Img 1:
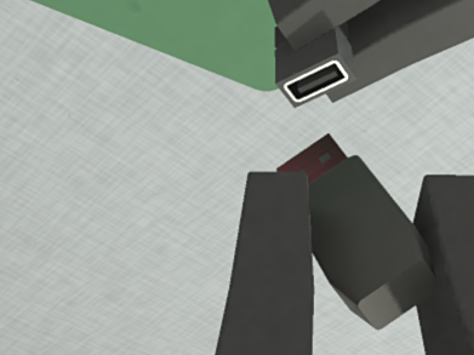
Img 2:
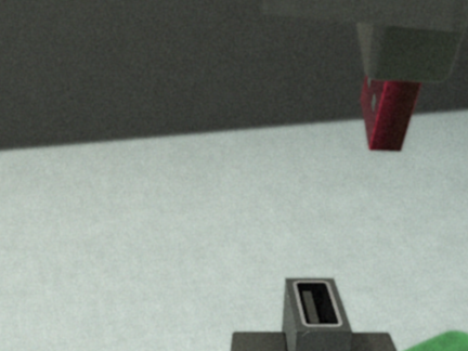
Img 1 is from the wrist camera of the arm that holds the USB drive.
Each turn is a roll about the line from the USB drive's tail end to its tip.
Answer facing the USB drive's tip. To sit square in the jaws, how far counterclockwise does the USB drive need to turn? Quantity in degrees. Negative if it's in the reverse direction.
+31

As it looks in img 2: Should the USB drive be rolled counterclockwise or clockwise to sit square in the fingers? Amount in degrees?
clockwise, 31 degrees

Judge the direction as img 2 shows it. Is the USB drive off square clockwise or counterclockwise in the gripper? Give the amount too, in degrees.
counterclockwise, 31 degrees
